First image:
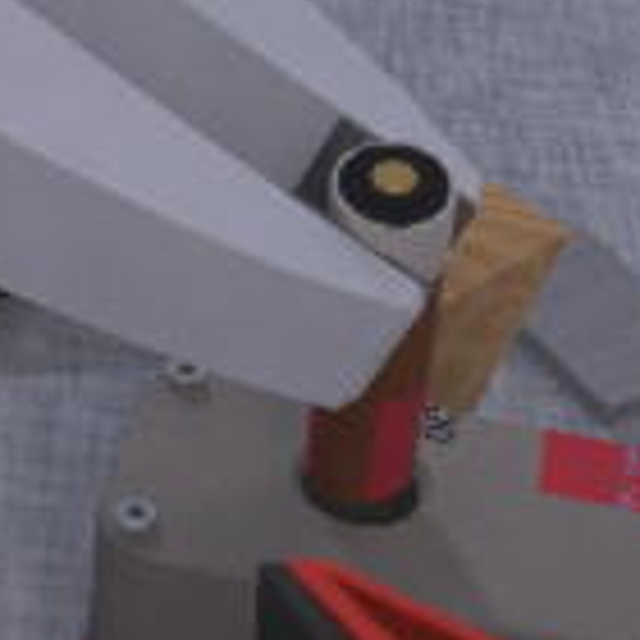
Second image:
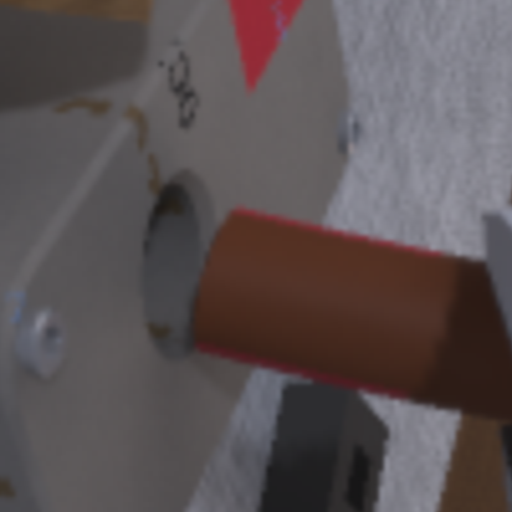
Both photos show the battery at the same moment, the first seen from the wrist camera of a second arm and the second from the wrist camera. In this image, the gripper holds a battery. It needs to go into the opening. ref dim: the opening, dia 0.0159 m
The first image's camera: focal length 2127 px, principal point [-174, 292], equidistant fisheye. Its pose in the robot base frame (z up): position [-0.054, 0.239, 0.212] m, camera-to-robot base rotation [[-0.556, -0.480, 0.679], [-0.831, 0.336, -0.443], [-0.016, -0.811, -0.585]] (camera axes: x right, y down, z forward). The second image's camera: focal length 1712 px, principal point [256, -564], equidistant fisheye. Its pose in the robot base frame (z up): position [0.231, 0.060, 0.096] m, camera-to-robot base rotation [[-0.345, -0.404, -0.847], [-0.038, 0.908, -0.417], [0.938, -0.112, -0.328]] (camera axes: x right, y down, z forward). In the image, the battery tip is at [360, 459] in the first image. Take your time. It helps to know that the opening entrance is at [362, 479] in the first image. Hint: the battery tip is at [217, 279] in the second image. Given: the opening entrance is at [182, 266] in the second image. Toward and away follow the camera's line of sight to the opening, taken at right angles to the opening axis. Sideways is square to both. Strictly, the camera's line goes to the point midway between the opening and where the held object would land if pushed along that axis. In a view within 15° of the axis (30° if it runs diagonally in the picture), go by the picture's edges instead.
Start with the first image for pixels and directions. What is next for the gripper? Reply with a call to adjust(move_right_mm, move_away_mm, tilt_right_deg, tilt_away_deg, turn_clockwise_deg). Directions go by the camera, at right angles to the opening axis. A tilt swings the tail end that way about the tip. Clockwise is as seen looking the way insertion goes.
adjust(0.8, 0.7, 2, 13, 0)
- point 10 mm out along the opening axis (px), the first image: [373, 419]
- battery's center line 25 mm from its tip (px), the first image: [376, 331]
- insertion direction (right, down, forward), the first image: [0.02, 0.81, 0.59]
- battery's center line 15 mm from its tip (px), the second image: [375, 316]
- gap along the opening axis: 3.6 mm
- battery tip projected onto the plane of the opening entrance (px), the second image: [180, 276]
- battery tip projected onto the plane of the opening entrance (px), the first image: [356, 481]
